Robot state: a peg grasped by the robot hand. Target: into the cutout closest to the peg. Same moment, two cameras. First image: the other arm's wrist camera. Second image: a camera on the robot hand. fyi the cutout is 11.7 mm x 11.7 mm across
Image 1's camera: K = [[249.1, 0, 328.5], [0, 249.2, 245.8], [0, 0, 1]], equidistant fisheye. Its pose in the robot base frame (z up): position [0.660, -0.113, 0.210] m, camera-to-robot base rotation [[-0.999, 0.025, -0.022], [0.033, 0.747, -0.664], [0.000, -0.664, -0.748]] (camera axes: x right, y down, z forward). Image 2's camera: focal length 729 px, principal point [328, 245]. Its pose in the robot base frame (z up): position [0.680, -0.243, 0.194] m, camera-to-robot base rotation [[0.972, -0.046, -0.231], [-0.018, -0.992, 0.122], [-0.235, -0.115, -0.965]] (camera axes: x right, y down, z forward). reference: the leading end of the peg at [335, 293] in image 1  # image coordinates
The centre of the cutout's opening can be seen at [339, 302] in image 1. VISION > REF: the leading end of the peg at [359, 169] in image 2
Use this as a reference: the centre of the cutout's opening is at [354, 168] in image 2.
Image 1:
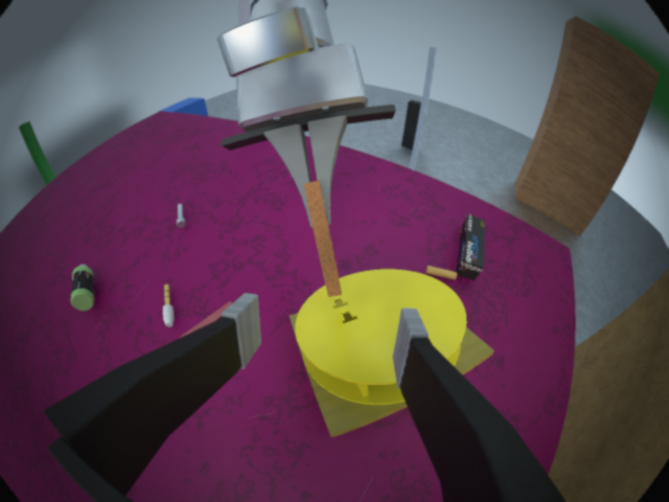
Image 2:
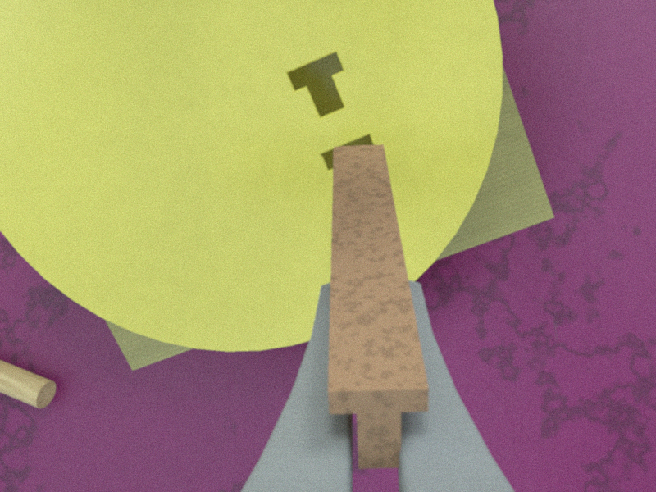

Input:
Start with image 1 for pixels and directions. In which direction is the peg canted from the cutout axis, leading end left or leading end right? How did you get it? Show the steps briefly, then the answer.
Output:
Leading end at [335, 293]
50 mm back along its center line: [321, 228]
If it were straight, that would be at [324, 230]
The difference has a component of 2.7 px left
At about 1.47 px/mm, that's 2.7 / 1.47 = 1.8 mm
Its back end leans asin(1.8 / 50) = 2° that way, so its leading end points right
Final answer: Right
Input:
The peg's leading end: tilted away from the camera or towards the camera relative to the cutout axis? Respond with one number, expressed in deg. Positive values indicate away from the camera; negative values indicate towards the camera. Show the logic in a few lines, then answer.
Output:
If it were straight, the peg would be seen about 56° from end-on
It's seen about 64° from end-on
Its back end leans 64 - 56 = 8° away from the camera, so its leading end points towards the camera
Final answer: -8
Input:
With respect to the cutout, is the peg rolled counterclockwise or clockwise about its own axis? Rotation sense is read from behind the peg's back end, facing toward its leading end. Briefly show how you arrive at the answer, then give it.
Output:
Across its leading end, its midline runs from [328, 293] to [342, 292]
Matched to the cutout, that would run from [328, 295] to [341, 291]
So it's rolled about 20° clockwise
Final answer: Clockwise
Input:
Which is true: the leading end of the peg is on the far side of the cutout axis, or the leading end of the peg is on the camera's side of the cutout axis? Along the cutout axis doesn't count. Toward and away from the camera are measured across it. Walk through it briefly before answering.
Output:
Image 1: leading end at [335, 293], cutout at [339, 302]
Image 2: leading end at [359, 169], cutout at [354, 168]
Let g be the gap along the axis, d the offset away from image 1's camera, and s the offset to the right in image 1
s ≈ -1.6 mm
In image 1 it looks 7.6 mm out along the axis: 0.81 g + 0.59 d = 7.6
In image 2 it looks 0.0 mm out along the axis: 0.21 g + 0.93 d + 0.29 s = 0.0
Solving: g = 10.8 mm, d = -1.9 mm
Final answer: Camera's side
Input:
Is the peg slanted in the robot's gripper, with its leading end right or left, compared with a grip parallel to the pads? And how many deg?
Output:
Right, 2°
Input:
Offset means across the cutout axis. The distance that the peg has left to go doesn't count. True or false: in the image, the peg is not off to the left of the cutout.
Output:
False
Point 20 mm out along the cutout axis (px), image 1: [335, 281]
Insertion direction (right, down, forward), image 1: [0.15, 0.91, 0.39]
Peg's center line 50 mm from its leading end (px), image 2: [367, 282]
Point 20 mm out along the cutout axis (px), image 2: [351, 190]
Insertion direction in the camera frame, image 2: [0.07, -0.31, 0.95]
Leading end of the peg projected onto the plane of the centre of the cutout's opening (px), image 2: [360, 158]
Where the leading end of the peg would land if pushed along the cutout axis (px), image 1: [337, 304]
